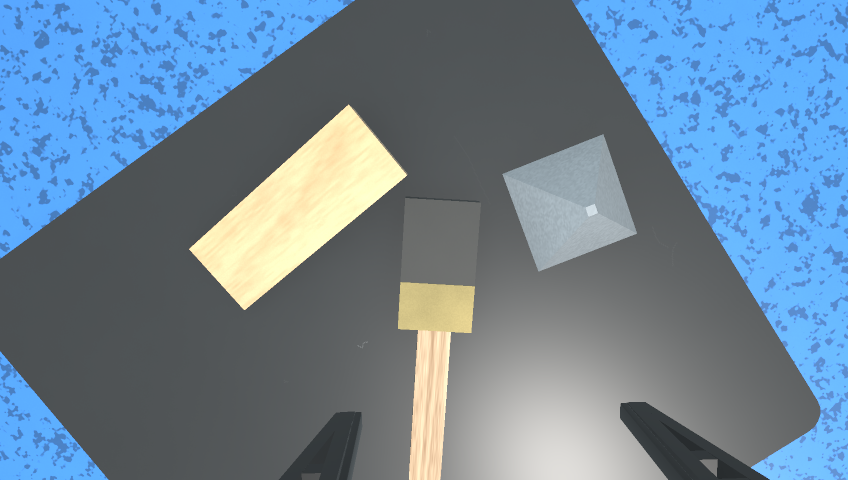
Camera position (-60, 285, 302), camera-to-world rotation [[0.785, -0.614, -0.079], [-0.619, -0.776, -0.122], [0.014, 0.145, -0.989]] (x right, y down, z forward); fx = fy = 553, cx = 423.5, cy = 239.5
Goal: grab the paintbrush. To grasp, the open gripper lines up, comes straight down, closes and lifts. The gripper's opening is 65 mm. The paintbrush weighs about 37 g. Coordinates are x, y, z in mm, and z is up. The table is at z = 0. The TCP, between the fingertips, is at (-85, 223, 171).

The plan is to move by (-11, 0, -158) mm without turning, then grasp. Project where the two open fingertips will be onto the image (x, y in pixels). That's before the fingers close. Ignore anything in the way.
(374, 292) and (495, 288)

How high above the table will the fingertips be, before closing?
13 mm

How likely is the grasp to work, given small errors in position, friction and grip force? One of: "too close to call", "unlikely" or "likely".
too close to call
